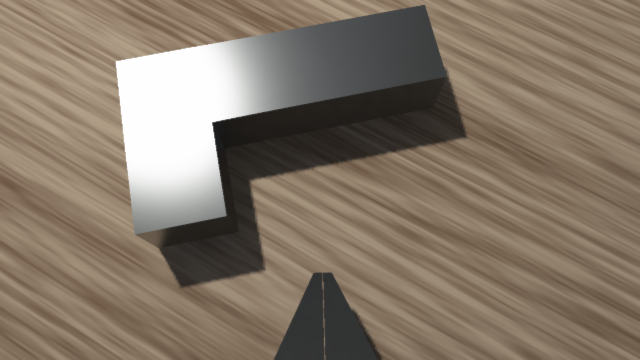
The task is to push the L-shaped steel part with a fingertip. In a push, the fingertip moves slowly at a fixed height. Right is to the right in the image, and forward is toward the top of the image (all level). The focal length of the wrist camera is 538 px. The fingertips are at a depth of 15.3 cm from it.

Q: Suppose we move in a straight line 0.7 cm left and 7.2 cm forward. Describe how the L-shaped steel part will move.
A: It slides, and turns counterclockwise by about 25° (seen from above).
